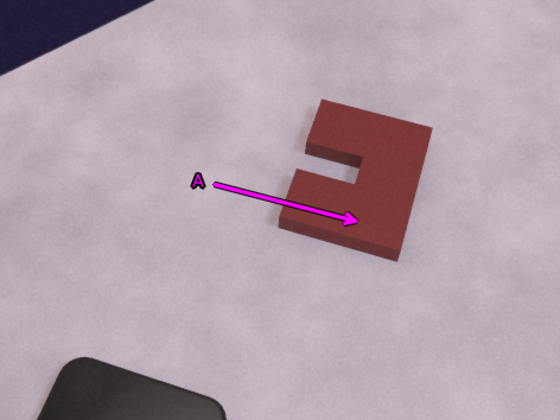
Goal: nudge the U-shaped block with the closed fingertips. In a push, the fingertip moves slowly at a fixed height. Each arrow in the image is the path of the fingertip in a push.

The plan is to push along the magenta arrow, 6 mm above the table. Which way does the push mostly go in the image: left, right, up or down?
right

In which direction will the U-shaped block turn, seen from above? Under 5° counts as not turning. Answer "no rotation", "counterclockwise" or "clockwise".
counterclockwise
